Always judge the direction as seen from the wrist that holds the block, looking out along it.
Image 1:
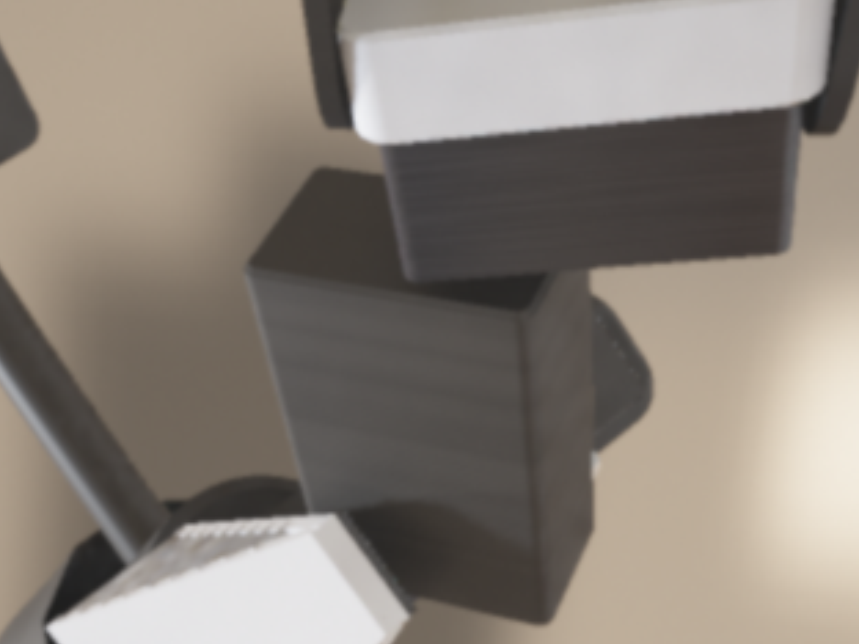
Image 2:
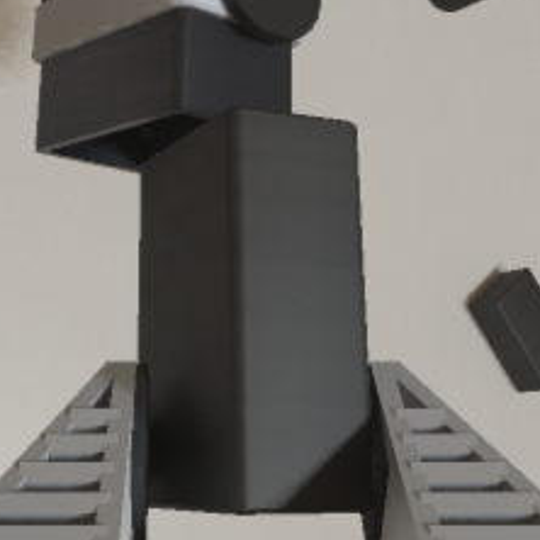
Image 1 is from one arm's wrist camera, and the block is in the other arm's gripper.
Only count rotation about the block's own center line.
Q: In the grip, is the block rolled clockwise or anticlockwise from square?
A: clockwise
